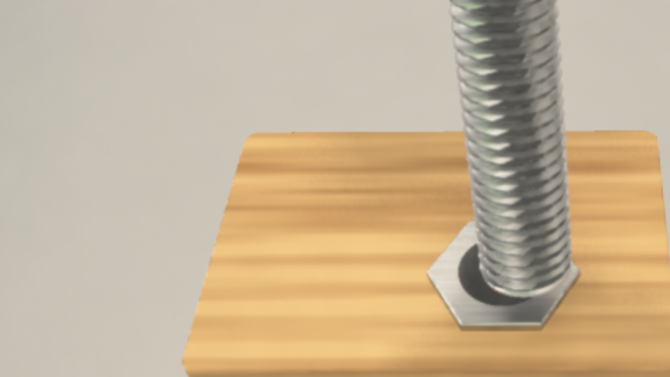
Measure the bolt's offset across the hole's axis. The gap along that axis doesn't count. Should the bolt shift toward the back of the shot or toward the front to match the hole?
Toward the back
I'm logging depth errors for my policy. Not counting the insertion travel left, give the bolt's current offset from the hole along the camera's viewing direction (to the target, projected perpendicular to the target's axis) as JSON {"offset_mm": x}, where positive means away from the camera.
{"offset_mm": -6.3}
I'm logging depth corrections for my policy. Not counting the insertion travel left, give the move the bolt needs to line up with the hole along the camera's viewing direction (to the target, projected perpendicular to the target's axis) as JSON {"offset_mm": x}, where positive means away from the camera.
{"offset_mm": 6.3}
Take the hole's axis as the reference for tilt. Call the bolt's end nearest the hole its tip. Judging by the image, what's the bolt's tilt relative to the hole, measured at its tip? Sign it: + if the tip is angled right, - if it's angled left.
2.1°
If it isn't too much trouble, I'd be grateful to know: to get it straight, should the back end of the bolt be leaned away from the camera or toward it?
Toward
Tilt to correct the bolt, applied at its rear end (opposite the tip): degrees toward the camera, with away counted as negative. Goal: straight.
9.6°
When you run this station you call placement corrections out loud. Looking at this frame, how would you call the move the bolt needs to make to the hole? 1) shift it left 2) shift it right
1
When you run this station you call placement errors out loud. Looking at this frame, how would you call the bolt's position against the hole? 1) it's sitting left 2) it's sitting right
2
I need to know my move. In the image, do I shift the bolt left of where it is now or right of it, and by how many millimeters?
Left of it, 5.1 mm
